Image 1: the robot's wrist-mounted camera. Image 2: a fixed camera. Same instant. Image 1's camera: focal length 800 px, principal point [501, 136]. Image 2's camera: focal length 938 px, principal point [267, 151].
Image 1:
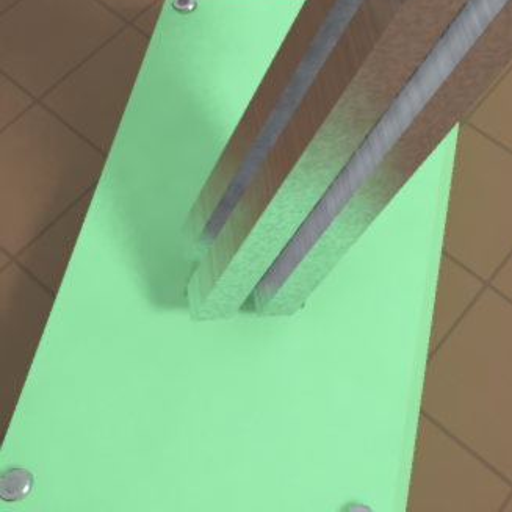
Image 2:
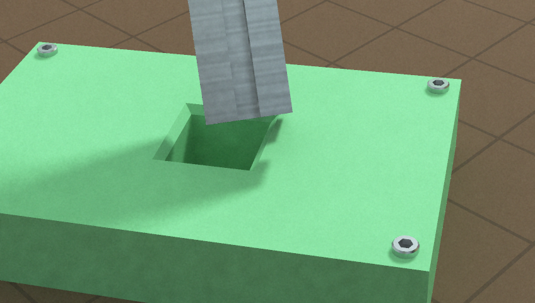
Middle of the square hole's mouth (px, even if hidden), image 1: [257, 244]
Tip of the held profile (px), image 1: [237, 271]
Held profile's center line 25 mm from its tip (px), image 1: [280, 209]
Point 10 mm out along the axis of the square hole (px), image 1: [244, 227]
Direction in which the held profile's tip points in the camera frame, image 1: [-0.52, 0.56, 0.64]
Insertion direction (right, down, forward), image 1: [0.00, 0.47, 0.88]
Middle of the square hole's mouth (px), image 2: [218, 135]
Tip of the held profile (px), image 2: [247, 119]
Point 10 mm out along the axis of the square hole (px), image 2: [214, 100]
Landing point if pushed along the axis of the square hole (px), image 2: [249, 139]
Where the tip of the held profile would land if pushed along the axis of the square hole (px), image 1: [245, 280]
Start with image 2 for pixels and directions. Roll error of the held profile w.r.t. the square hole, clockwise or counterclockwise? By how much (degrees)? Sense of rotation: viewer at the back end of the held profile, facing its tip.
21° counterclockwise
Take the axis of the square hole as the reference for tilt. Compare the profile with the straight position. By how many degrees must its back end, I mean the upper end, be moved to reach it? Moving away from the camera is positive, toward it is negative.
-34°
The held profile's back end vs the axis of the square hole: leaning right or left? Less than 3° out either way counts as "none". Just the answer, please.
Left
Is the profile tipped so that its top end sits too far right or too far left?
left
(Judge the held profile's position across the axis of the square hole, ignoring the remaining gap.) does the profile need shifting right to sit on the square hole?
no
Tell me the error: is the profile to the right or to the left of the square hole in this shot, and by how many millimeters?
To the right, 7 millimeters
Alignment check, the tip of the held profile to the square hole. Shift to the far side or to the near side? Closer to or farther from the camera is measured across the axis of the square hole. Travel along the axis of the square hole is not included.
Far side
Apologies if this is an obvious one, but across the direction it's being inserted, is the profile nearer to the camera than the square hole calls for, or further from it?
nearer
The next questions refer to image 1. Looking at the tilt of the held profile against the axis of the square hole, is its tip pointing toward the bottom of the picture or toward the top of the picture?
Down
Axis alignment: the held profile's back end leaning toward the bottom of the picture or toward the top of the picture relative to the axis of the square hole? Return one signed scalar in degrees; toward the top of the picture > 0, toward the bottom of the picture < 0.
+11
